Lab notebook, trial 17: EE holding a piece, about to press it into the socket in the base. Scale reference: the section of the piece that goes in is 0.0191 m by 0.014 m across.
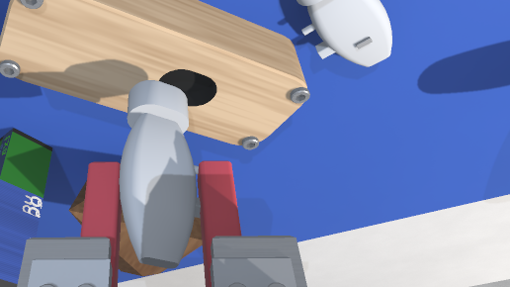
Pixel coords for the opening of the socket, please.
[187, 88]

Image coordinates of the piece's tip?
[158, 97]

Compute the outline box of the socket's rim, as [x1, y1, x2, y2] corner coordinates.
[157, 69, 216, 106]

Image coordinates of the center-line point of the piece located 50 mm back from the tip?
[158, 247]

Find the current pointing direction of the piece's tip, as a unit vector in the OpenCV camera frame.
[0.00, -0.74, 0.67]

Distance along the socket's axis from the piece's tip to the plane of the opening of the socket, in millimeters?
12 mm

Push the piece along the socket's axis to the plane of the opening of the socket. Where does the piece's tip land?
[157, 71]

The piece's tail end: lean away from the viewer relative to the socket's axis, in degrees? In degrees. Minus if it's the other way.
0

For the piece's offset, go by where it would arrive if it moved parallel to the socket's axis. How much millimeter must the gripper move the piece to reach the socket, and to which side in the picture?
10 mm to the right

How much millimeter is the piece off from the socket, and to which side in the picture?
10 mm to the left

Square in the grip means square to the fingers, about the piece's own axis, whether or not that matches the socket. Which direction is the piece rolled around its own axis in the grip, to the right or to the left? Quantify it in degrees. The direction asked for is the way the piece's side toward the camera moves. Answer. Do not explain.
Right, 26 degrees

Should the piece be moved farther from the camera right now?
Yes

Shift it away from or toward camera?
Away
